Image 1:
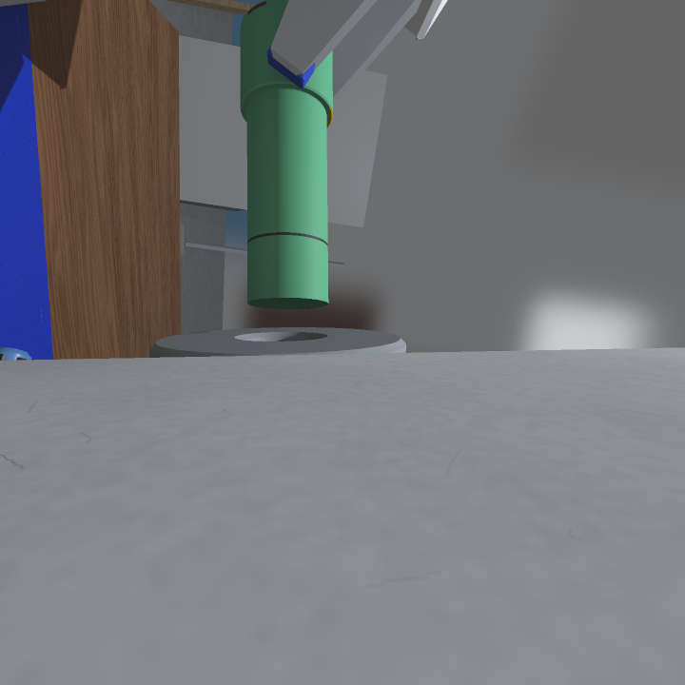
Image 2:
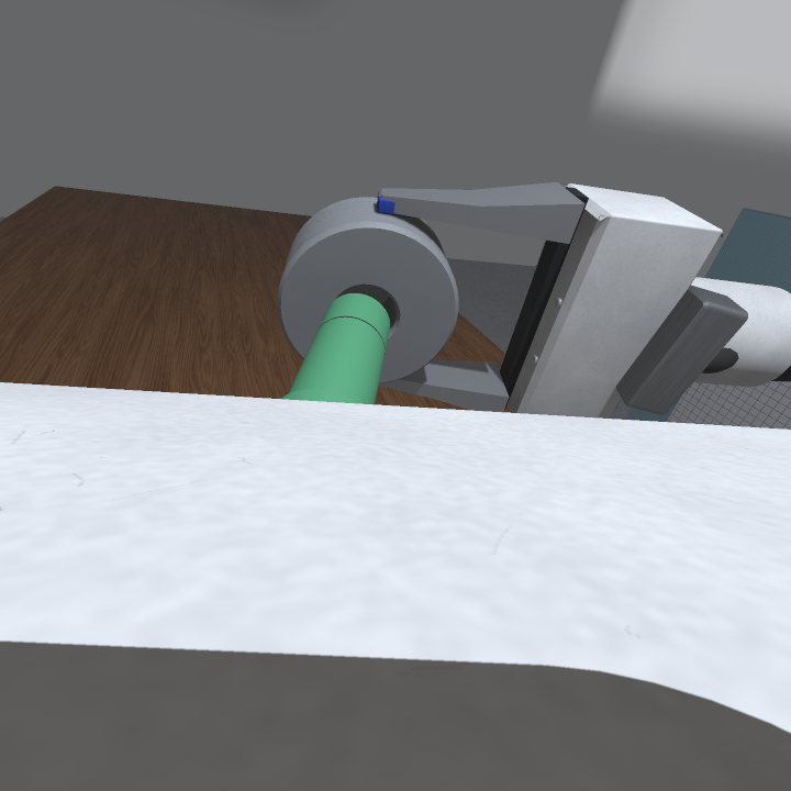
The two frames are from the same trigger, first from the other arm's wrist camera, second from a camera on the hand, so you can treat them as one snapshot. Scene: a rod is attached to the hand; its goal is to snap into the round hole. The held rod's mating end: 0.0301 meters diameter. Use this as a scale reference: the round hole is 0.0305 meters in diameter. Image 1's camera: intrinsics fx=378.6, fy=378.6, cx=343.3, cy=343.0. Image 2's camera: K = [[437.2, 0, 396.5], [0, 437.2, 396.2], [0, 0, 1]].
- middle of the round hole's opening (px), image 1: [282, 336]
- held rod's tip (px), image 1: [288, 304]
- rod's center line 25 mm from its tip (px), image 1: [288, 238]
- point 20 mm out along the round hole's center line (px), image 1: [280, 281]
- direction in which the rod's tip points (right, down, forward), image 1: [0.01, 1.00, -0.04]
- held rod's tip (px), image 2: [357, 323]
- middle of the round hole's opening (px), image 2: [365, 316]
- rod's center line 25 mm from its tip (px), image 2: [348, 352]
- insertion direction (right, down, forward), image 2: [-0.07, -0.64, 0.76]
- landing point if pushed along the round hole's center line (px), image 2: [357, 311]
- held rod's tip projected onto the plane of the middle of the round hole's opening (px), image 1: [289, 334]
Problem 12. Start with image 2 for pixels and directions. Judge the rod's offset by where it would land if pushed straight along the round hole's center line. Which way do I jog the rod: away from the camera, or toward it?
away
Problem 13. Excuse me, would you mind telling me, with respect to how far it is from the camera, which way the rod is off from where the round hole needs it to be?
Too near the camera
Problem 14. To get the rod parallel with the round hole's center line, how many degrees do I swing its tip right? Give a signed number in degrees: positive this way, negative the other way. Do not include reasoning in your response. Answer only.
-9
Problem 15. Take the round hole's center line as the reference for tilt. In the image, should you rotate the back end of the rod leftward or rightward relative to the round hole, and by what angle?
Rightward, 9°
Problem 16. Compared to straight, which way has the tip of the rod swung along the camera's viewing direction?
Away from the camera
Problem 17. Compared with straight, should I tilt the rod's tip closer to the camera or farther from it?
Closer to the camera.
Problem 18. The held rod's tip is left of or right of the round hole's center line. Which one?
left
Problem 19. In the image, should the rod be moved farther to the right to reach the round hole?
Yes
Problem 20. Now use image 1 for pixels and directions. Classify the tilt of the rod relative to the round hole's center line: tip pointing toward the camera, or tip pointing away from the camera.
toward
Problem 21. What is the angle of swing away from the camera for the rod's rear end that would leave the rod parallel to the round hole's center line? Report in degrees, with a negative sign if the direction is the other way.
-9
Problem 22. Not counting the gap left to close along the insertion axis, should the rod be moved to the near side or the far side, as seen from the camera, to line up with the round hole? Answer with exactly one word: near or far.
near
